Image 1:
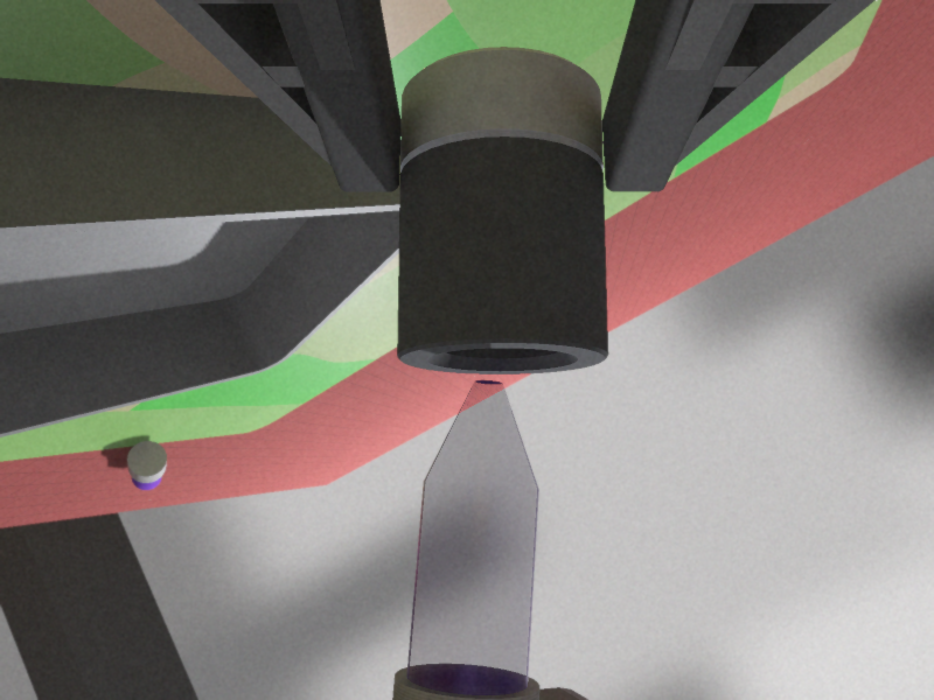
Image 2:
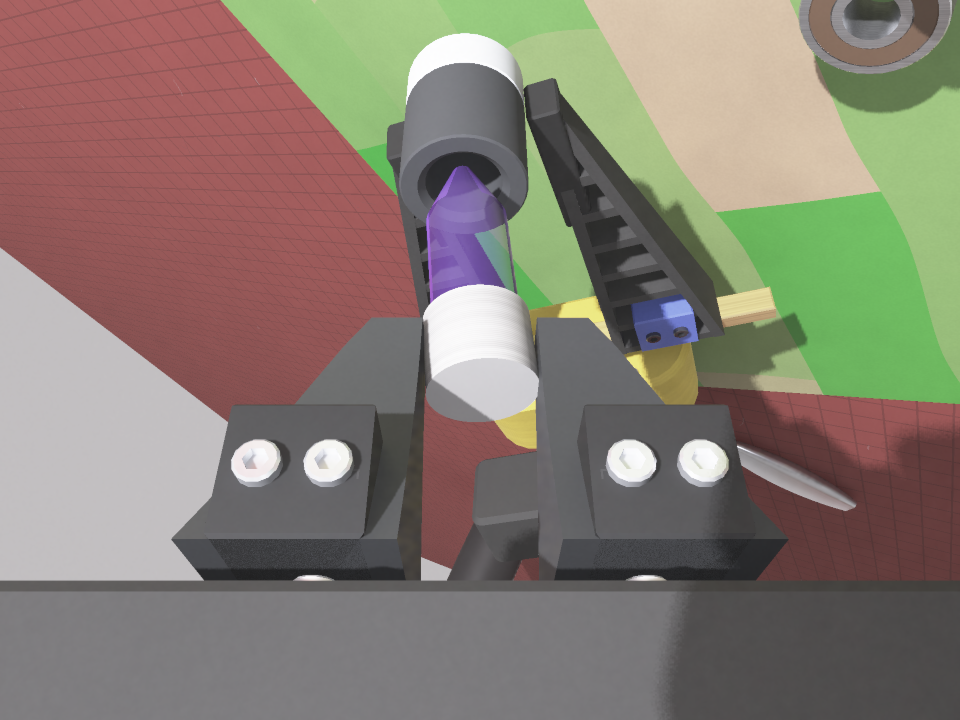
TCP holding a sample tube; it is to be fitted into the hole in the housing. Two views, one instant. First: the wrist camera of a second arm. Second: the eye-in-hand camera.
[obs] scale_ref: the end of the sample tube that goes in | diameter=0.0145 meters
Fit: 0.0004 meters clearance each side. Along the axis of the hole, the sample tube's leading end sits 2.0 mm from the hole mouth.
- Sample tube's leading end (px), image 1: [488, 382]
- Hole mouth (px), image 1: [502, 360]
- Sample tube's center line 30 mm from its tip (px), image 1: [470, 628]
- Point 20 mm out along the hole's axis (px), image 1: [503, 529]
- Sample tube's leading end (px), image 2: [462, 173]
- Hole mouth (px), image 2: [463, 188]
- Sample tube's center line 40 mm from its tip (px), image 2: [478, 340]
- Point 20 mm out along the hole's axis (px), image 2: [462, 263]
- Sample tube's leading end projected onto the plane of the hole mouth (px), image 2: [462, 166]
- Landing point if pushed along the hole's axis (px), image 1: [488, 367]
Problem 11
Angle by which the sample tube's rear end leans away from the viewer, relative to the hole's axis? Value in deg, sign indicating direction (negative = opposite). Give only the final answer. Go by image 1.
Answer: -1
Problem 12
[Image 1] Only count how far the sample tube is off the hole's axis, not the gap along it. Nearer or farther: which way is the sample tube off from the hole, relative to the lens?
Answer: Farther
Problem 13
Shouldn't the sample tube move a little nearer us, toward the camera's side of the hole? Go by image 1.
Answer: Yes
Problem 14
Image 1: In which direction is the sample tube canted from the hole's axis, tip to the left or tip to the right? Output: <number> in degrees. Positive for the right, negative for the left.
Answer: 4
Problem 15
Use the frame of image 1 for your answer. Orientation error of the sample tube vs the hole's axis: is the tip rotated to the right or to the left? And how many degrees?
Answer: Right, 4°
